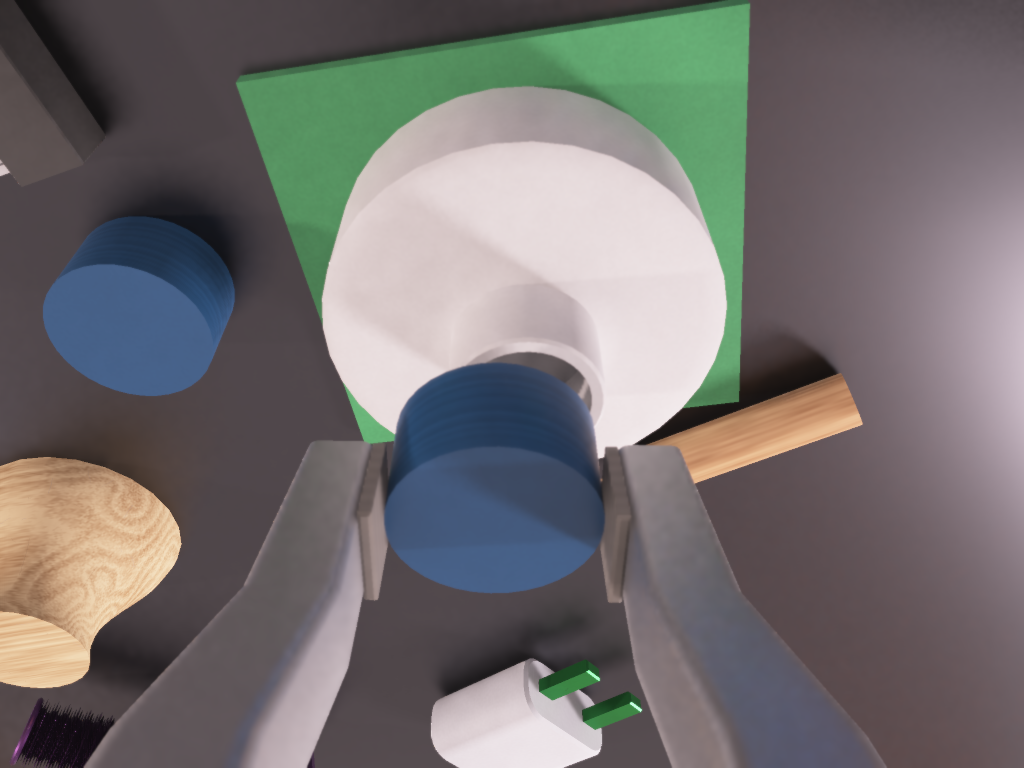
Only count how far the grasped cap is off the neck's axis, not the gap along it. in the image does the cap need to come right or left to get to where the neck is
right

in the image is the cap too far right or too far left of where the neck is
too far left

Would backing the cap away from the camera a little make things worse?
Yes
